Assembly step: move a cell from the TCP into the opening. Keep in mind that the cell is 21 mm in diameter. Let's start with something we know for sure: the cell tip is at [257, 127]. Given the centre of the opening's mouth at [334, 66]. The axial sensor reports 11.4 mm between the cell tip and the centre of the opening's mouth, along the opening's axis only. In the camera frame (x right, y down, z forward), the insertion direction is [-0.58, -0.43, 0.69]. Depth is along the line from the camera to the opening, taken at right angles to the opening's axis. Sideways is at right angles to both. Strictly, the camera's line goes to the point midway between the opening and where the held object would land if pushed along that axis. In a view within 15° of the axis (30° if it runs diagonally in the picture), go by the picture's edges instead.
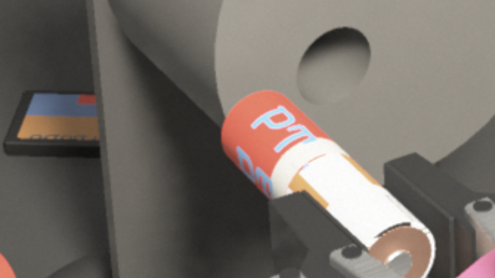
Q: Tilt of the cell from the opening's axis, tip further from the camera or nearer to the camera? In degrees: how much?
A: Further, 4.5°

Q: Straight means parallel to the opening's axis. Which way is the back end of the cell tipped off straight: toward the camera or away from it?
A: The back end is tipped toward the camera.

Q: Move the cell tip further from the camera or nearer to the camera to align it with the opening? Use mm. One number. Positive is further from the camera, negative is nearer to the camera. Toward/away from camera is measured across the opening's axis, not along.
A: 17
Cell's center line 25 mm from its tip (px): [303, 172]
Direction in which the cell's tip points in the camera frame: [-0.53, -0.39, 0.75]
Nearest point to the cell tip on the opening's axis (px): [356, 85]
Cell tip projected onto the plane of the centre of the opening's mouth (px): [235, 106]
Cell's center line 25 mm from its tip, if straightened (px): [309, 175]
